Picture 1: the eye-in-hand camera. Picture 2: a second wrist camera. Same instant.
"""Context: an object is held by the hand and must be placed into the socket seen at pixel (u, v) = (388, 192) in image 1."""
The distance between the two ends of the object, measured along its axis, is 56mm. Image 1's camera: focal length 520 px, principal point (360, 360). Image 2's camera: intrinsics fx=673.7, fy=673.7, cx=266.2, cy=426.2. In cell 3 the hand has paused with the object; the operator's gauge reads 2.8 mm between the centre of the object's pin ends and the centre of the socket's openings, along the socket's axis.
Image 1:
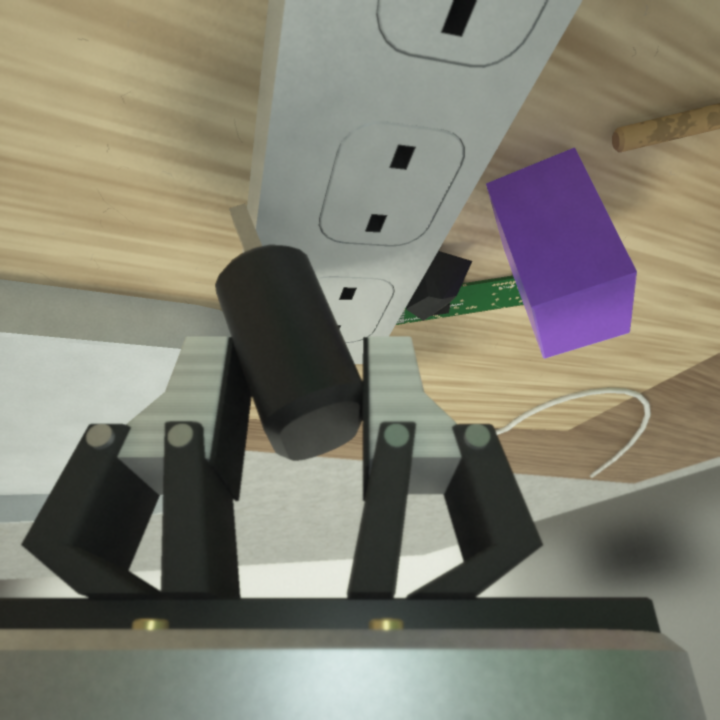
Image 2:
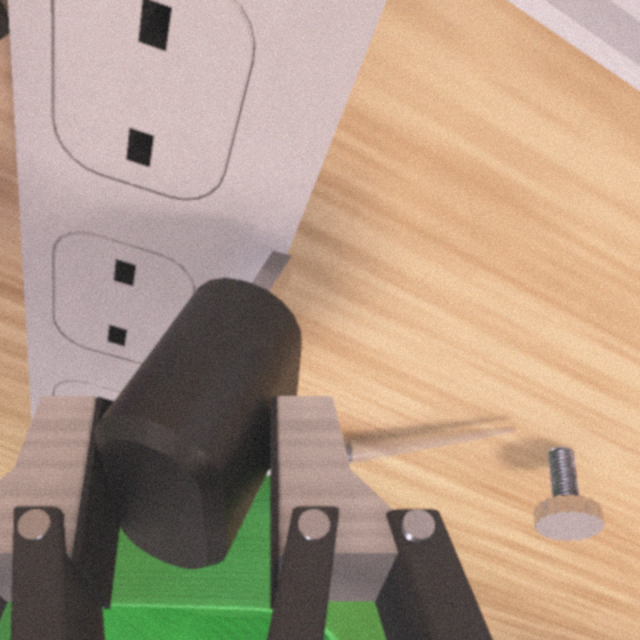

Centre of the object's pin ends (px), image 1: (246, 240)
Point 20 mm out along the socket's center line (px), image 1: (403, 254)
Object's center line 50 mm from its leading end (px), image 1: (313, 411)
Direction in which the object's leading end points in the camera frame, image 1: [-0.38, -0.85, 0.36]
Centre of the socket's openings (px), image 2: (120, 306)
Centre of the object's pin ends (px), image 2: (280, 306)
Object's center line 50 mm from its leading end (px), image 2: (172, 485)
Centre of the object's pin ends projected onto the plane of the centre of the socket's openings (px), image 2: (281, 297)
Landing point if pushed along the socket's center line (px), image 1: (246, 232)
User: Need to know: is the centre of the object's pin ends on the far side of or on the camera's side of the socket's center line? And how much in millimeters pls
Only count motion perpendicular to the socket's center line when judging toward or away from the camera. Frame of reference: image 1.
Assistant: Far side, 7.3 mm
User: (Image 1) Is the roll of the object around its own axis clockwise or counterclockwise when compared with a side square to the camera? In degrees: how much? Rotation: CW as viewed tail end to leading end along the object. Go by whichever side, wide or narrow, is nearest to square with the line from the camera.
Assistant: Clockwise, 3 degrees
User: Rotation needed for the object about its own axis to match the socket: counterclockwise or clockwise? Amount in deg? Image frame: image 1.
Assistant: Clockwise, 15 degrees
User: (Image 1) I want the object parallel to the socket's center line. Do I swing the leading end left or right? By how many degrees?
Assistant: Right, 14 degrees
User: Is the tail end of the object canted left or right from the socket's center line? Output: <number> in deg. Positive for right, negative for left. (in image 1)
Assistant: 14
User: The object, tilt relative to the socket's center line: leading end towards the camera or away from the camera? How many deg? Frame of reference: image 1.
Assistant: Towards, 5 degrees
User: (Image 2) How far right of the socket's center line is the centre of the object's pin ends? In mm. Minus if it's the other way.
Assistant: 33.7
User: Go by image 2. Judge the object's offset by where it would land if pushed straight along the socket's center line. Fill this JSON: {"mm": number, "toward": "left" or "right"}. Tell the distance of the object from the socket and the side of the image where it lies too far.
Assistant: {"mm": 33.7, "toward": "right"}
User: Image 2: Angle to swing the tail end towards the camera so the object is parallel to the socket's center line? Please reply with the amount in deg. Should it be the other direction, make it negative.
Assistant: -1
